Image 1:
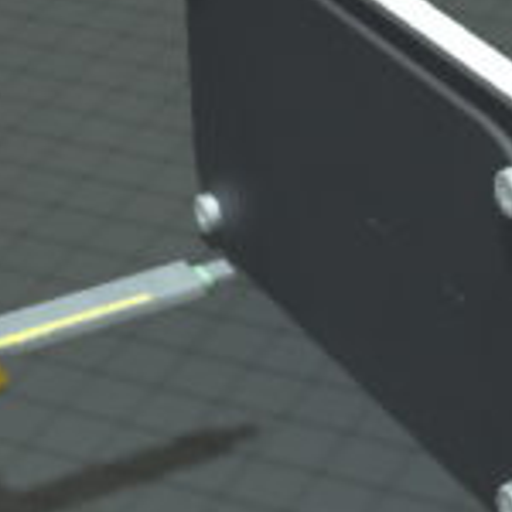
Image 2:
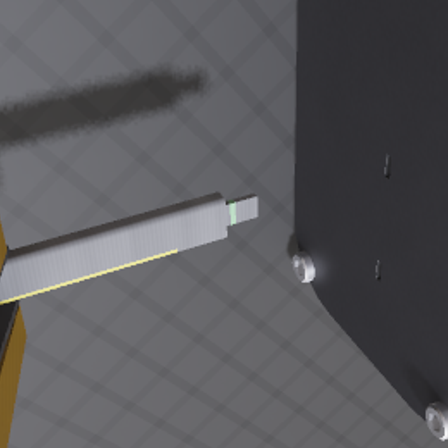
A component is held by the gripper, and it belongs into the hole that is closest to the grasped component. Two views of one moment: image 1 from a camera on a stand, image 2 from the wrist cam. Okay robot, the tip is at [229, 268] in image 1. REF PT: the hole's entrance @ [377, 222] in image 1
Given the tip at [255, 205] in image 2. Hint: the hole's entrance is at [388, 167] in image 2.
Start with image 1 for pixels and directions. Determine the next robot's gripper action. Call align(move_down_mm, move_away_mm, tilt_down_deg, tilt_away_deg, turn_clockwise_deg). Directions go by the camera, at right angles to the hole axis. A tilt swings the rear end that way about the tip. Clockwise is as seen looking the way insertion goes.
align(0.0, 0.0, 0, 0, 0)

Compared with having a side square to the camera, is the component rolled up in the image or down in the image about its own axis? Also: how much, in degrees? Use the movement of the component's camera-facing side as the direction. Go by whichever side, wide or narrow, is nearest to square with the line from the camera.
Can't tell exactly from this view: probably between 18° up and 40° down. A closer look or another angle would help.
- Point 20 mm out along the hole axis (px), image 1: [246, 262]
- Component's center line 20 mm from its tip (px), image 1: [91, 310]
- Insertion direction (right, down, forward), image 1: [0.89, -0.21, 0.41]
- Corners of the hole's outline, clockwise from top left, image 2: [386, 154], [391, 158], [389, 179], [385, 175]
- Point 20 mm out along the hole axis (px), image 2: [272, 200]
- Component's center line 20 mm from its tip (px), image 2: [125, 242]
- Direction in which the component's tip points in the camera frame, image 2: [0.89, -0.30, 0.35]
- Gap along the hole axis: 22.6 mm
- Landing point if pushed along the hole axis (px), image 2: [388, 167]
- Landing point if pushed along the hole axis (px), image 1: [377, 222]

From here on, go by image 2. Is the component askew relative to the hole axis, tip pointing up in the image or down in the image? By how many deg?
0°

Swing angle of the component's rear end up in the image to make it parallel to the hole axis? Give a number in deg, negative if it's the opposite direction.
0
